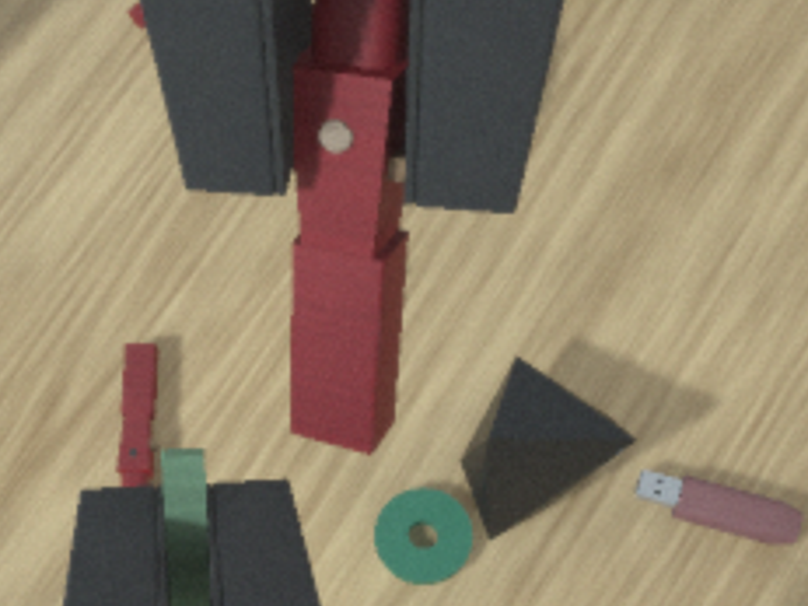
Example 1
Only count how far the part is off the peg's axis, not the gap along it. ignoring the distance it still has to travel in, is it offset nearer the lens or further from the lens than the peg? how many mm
further from the lens, 4.4 mm

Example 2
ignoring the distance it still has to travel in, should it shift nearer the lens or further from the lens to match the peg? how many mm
nearer the lens, 4.4 mm

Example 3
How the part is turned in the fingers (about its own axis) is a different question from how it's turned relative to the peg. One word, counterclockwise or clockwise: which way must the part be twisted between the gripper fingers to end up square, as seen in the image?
counterclockwise

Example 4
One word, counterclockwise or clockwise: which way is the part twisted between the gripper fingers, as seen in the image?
clockwise

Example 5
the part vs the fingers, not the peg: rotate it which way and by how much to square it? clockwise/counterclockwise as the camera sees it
counterclockwise, 13°

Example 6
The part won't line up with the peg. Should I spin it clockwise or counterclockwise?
Spin it 30° counterclockwise.

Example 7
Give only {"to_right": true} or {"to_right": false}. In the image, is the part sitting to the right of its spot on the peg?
{"to_right": true}

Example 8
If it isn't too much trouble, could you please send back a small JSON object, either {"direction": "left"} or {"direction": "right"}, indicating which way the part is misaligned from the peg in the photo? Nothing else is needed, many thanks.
{"direction": "right"}
